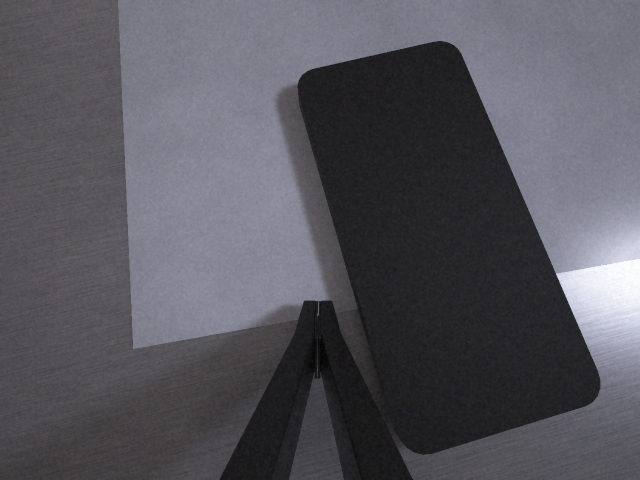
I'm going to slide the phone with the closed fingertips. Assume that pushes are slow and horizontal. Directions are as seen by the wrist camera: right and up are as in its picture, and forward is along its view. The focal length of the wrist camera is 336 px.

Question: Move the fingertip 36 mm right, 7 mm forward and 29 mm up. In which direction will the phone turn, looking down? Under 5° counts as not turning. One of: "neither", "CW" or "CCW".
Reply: neither
